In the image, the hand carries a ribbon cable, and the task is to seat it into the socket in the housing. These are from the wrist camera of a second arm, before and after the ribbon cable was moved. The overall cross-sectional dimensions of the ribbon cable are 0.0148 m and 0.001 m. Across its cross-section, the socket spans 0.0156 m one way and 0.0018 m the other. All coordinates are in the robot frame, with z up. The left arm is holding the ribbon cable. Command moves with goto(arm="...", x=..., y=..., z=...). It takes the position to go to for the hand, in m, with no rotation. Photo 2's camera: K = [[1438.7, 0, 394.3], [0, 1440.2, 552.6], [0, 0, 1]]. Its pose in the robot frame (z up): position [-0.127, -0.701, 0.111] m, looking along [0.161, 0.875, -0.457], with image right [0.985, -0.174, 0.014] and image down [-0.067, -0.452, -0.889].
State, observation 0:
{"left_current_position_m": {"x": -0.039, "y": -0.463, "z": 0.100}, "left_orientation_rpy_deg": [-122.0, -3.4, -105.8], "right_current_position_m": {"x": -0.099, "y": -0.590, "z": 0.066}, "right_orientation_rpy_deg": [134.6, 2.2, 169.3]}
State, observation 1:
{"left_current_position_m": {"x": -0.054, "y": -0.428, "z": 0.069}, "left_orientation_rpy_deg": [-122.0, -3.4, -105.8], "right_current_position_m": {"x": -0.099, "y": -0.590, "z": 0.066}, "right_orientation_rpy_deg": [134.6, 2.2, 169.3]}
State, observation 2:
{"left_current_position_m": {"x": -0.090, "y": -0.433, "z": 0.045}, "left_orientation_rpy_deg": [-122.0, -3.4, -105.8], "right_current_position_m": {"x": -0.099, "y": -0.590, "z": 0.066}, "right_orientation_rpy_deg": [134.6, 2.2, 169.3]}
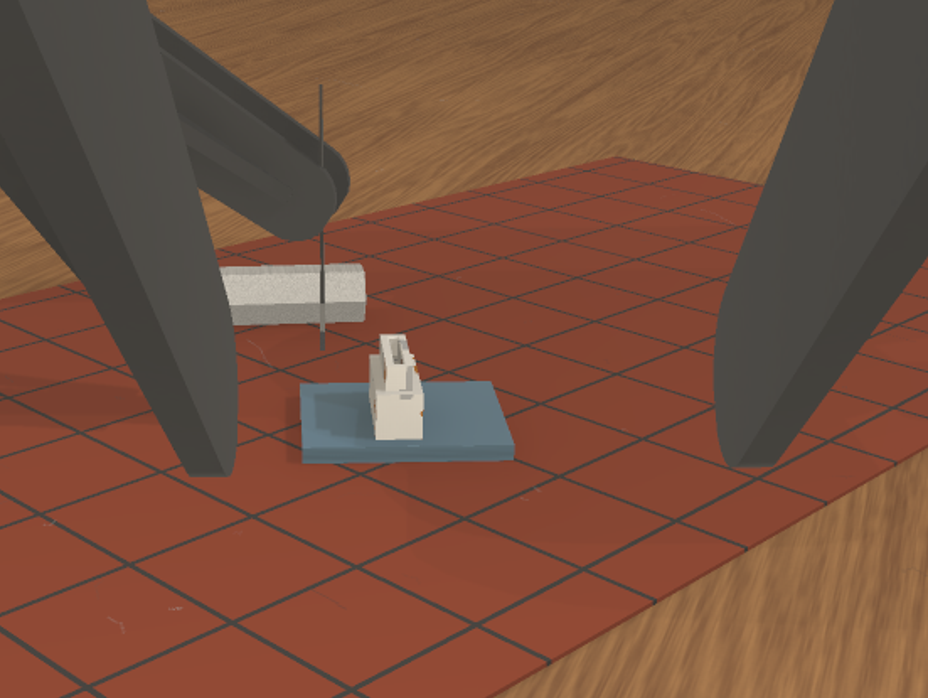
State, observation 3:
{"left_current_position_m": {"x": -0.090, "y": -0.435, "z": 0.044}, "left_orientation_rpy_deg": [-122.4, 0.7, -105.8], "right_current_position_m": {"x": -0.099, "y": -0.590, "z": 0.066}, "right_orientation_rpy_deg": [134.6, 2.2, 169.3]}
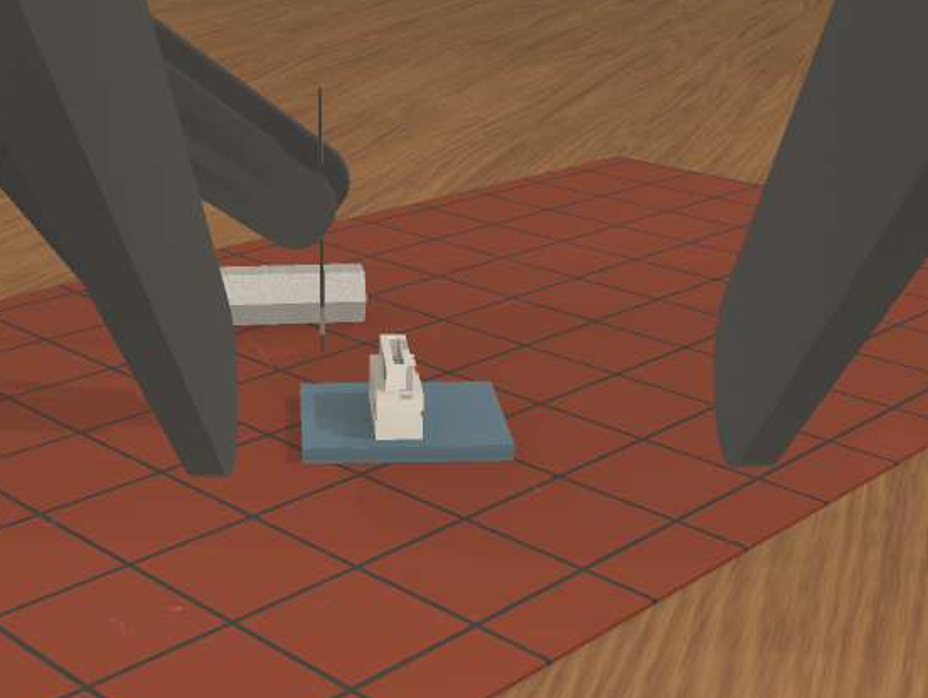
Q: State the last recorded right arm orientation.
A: [134.6, 2.2, 169.3]

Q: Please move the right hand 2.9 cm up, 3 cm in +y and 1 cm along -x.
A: goto(arm="right", x=-0.109, y=-0.560, z=0.095)

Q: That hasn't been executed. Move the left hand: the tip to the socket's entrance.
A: goto(arm="left", x=-0.076, y=-0.442, z=0.042)

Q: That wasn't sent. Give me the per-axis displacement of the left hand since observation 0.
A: {"x": -0.051, "y": 0.028, "z": -0.056}

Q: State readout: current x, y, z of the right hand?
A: {"x": -0.099, "y": -0.590, "z": 0.066}
